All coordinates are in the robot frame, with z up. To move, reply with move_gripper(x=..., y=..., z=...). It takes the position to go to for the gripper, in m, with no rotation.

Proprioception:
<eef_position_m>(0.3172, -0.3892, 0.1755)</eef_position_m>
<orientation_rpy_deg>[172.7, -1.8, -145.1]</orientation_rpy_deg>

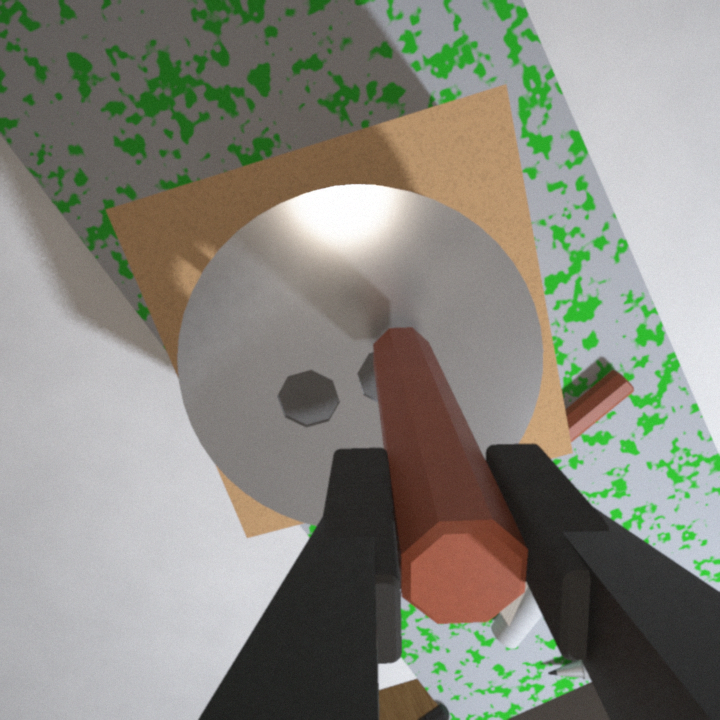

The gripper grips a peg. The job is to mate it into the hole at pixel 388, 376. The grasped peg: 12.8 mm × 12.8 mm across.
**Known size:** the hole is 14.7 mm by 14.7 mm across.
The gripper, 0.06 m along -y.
move_gripper(x=0.3172, y=-0.4492, z=0.1755)
